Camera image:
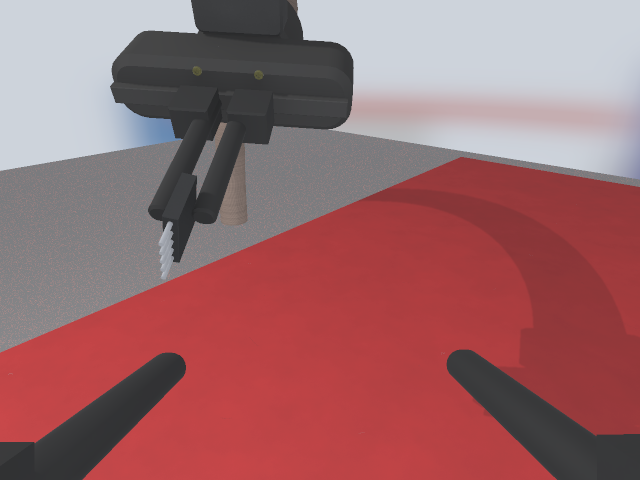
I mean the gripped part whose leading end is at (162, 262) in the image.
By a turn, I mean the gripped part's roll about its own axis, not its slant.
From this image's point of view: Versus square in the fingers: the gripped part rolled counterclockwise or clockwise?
clockwise
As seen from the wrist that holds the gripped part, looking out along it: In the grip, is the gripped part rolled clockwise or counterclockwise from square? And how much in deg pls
counterclockwise, 11°
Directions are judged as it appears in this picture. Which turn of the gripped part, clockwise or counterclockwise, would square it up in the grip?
counterclockwise
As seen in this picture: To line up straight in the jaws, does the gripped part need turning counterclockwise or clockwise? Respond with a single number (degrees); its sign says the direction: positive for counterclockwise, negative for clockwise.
11
